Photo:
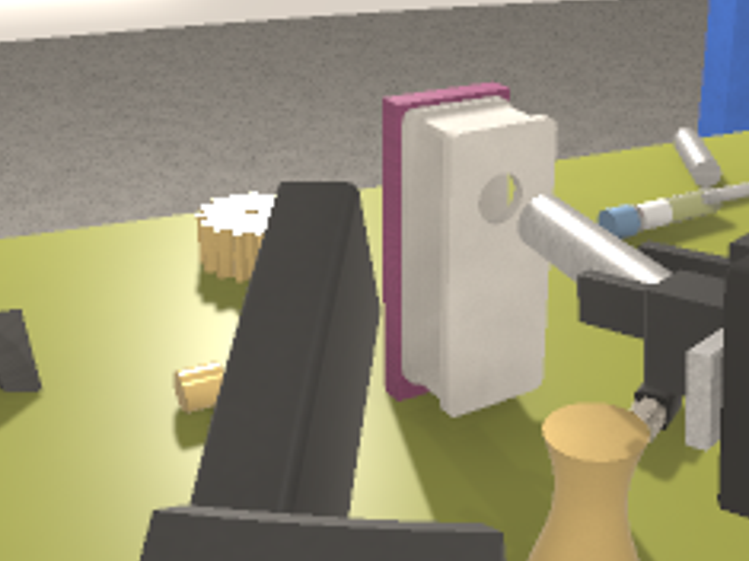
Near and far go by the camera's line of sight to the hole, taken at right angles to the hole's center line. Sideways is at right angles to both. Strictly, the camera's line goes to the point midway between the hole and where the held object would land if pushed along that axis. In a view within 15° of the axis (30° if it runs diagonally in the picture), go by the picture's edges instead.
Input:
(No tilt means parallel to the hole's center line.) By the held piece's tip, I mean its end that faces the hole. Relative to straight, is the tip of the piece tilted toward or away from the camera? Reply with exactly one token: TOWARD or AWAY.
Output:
AWAY
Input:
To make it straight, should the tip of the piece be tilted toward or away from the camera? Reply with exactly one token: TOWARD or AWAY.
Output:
TOWARD
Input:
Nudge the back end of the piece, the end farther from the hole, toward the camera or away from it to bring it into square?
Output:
Away from it
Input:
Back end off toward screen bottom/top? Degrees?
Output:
Toward screen bottom, 5°
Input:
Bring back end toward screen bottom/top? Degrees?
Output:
Toward screen top, 5°
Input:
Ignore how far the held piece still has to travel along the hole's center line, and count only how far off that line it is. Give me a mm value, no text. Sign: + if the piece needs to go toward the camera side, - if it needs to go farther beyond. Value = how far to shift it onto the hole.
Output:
-3.9
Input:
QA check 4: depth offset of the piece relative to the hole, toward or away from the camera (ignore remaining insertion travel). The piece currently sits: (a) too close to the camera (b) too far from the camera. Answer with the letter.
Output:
a
